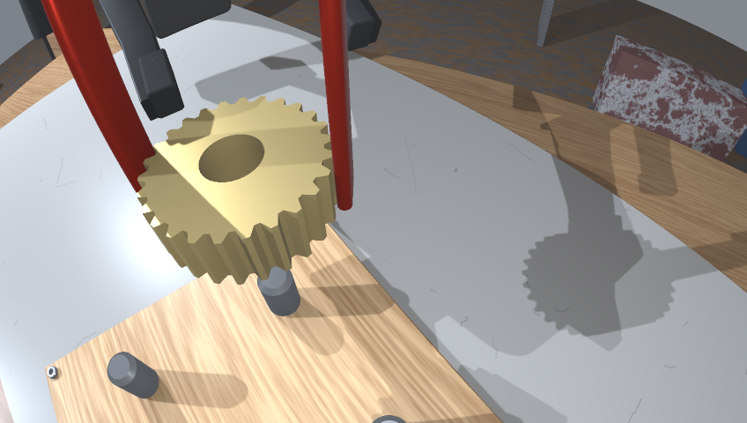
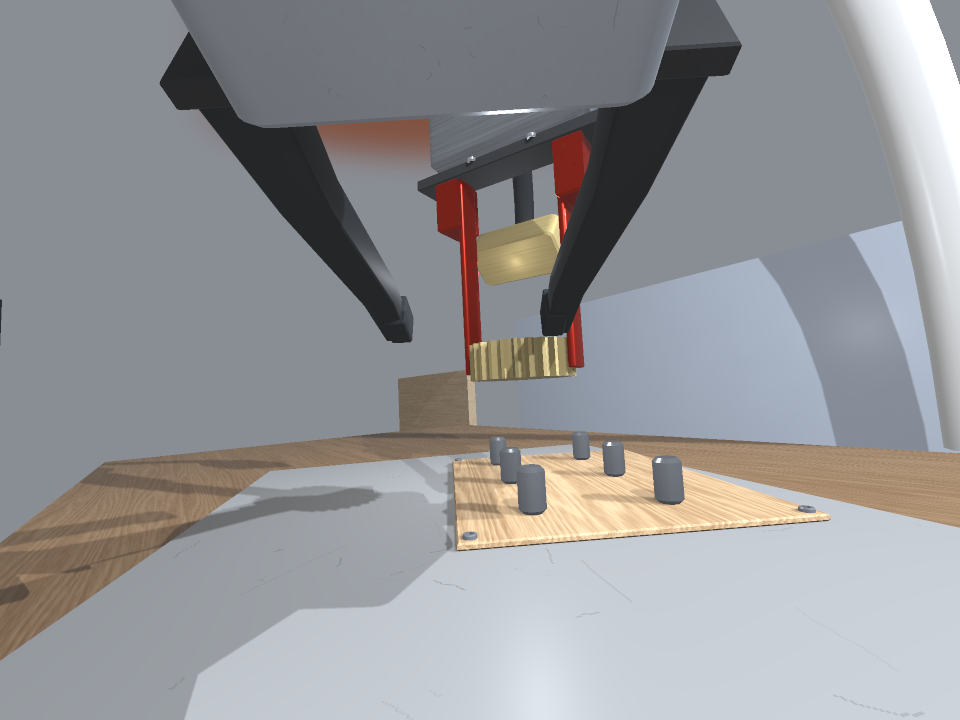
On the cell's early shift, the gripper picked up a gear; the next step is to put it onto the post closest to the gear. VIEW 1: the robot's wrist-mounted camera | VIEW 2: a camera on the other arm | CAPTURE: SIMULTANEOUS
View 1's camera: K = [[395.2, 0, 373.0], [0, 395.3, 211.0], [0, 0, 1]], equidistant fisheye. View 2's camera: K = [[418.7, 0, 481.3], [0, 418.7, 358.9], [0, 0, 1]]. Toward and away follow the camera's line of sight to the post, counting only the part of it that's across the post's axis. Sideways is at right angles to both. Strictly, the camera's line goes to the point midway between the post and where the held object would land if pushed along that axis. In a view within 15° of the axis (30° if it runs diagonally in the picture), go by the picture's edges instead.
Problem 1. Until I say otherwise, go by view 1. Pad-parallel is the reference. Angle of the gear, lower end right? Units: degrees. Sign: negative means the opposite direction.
0
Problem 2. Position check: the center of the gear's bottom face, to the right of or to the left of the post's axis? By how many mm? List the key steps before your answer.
Lower end at (247, 202), post at (273, 276)
Gap along the axis ≈ 42.3 mm
Pushed straight on, it lands at (276, 277)
Its miss has a component of 2.5 px right
Scale that way ≈ 2.71 px/mm
Offset = 2.5 / 2.71 = 0.9 mm
=> 0.9 mm right
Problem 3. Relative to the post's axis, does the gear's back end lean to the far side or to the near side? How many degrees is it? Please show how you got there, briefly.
If it were straight, the gear would be seen about 43° from end-on
It's seen about 44° from end-on
Its back end leans 44 - 43 = 1° to the far side, so its lower end points to the near side
=> 1 degree to the far side
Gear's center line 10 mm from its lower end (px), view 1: (238, 177)
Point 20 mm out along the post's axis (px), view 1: (260, 246)
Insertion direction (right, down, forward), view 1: [0.00, 0.63, 0.78]
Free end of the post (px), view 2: (530, 465)
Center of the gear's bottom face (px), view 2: (523, 378)
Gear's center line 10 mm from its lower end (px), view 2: (521, 358)
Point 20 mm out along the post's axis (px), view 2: (527, 424)
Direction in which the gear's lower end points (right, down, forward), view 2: [0.05, 1.00, -0.08]
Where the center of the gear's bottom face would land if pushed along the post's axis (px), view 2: (528, 465)
